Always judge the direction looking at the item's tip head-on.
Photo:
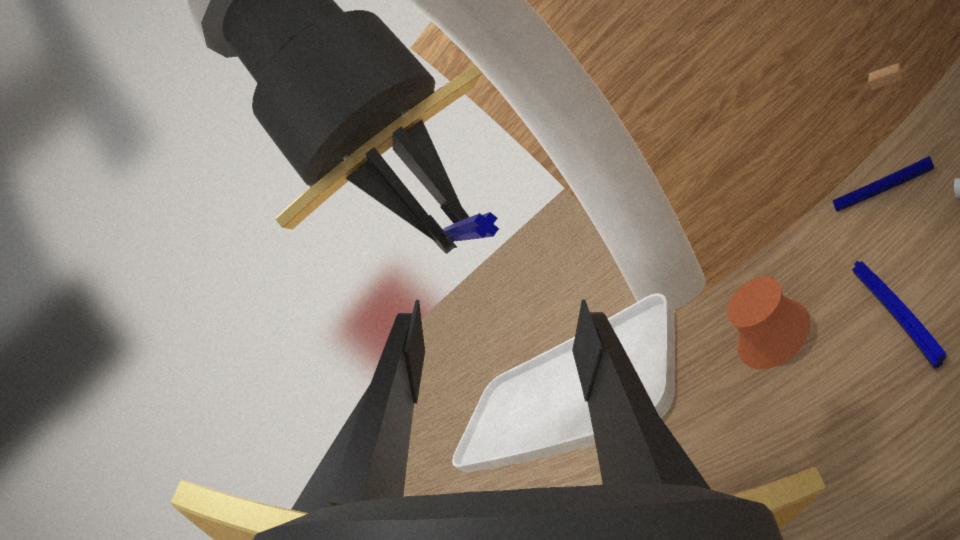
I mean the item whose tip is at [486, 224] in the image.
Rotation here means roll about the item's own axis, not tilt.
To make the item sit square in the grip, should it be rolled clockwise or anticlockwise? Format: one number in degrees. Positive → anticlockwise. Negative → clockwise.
-13

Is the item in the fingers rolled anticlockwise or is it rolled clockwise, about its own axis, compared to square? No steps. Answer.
anticlockwise
